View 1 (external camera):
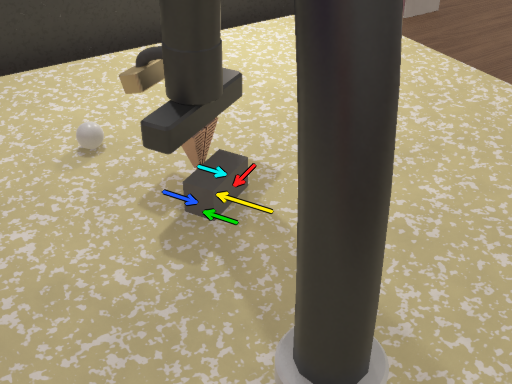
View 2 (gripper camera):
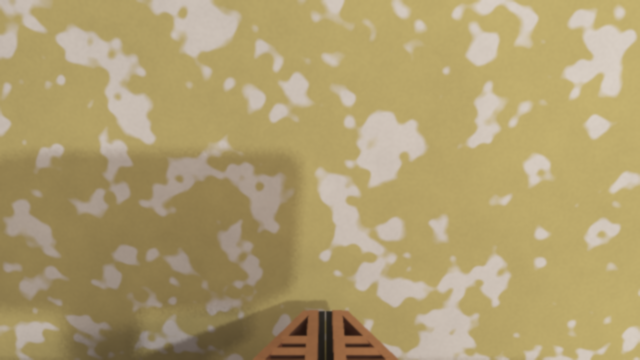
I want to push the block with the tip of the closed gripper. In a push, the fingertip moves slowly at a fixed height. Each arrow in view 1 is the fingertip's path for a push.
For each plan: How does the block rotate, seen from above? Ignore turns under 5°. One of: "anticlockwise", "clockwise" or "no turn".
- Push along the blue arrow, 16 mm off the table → anticlockwise
